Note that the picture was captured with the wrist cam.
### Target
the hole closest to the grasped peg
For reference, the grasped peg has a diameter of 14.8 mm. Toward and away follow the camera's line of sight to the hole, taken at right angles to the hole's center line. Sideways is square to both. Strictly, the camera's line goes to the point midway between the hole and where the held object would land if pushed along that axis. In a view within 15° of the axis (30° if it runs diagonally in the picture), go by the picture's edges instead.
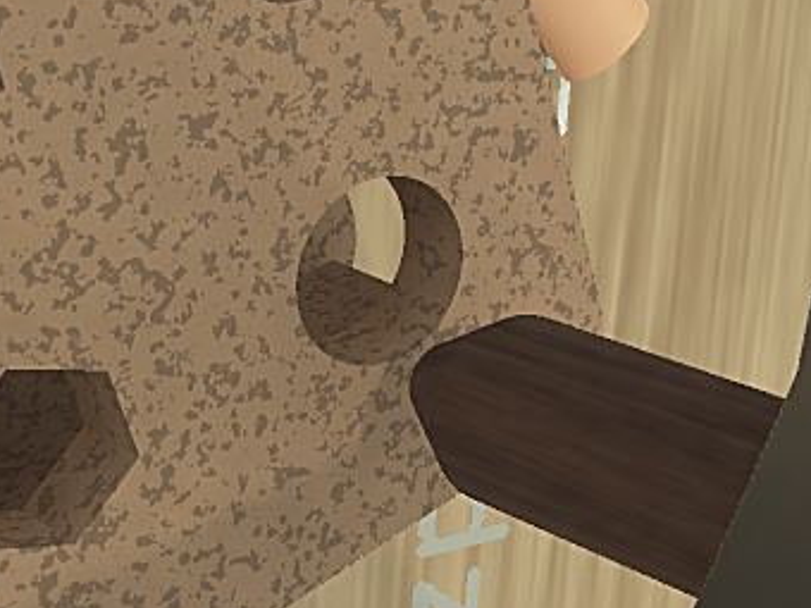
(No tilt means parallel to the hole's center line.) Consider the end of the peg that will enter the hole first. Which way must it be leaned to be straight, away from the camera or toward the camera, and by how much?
Toward the camera, 2°
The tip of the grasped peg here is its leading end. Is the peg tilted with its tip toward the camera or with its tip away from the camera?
It's tilted 2° with its tip away from the camera.
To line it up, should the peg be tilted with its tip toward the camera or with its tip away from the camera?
Tilt it 2° with its tip toward the camera.
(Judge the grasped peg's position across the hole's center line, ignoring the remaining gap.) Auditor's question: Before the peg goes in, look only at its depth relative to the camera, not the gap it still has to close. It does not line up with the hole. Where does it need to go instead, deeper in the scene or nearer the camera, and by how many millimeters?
Nearer the camera, 6.7 mm
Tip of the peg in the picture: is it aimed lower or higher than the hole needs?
lower
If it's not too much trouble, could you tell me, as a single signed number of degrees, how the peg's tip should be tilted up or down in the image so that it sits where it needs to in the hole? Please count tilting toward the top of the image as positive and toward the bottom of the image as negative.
+2°
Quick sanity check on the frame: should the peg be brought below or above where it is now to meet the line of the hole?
Above
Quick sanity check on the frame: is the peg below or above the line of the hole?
Below
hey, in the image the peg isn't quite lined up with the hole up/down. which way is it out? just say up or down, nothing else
down
